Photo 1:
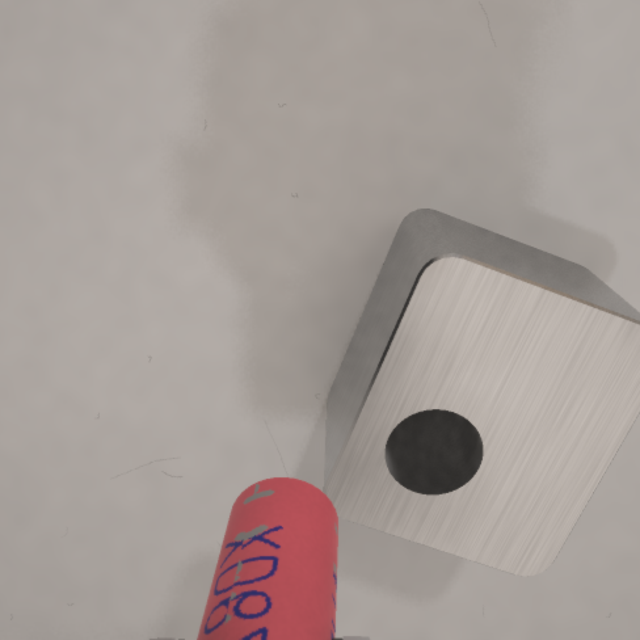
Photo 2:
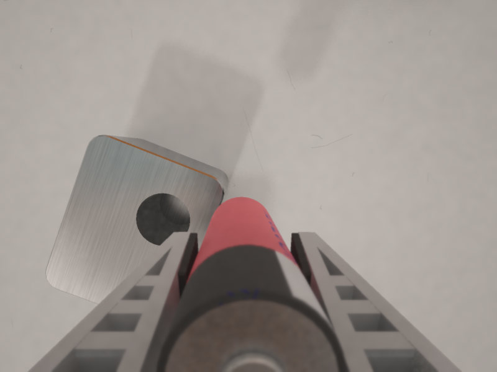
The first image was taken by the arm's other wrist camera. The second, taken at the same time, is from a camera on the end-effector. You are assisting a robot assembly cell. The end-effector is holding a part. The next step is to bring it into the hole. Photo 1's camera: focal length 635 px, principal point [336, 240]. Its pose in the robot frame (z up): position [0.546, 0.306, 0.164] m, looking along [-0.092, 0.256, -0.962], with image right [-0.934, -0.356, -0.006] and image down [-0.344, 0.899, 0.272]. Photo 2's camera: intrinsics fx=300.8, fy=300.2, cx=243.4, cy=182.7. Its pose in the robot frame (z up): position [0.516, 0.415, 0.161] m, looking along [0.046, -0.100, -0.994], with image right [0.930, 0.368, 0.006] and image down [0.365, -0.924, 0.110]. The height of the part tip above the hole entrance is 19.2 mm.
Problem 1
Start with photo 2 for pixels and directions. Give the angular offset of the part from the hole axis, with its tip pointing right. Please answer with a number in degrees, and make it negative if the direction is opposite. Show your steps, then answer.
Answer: Tip at [241, 227]
50 mm back along its center line: [246, 296]
If it were straight, that would be at [240, 300]
The difference has a component of 5.6 px right
At about 5.73 px/mm, that's 5.6 / 5.73 = 1.0 mm
Its rear end leans asin(1.0 / 50) = 1° that way, so its tip points left
So: -1
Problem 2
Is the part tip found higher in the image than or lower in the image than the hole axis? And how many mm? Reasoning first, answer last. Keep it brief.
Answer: Tip at [241, 227], hole at [163, 219]
Gap along the axis ≈ 19.2 mm
Pushed straight in, it lands at [241, 215]
Its miss has a component of 4.7 px up in the image
Scale that way ≈ 2.43 px/mm
Offset = 4.7 / 2.43 = 1.9 mm
So: higher, 1.9 mm
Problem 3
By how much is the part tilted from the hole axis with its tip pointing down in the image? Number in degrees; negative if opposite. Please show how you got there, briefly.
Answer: Tip at [241, 227]
50 mm back along its center line: [246, 296]
If it were straight, that would be at [240, 300]
The difference has a component of 3.8 px up in the image
At about 5.45 px/mm, that's 3.8 / 5.45 = 0.7 mm
Its rear end leans asin(0.7 / 50) = 1° that way, so its tip points down in the image
So: 1
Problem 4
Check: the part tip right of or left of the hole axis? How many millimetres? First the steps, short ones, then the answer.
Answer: Tip at [241, 227], hole at [163, 219]
Gap along the axis ≈ 19.2 mm
Pushed straight in, it lands at [241, 215]
Its miss has a component of 78.3 px right
Scale that way ≈ 2.48 px/mm
Offset = 78.3 / 2.48 = 31.6 mm
So: right, 31.6 mm
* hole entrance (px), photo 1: [434, 453]
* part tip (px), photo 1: [284, 522]
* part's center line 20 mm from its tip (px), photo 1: [271, 609]
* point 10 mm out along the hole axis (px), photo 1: [441, 482]
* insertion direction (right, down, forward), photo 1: [0.01, -0.27, 0.96]
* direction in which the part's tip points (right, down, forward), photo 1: [0.02, -0.29, 0.96]
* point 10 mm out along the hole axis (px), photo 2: [156, 226]
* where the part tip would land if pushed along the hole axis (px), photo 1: [291, 461]
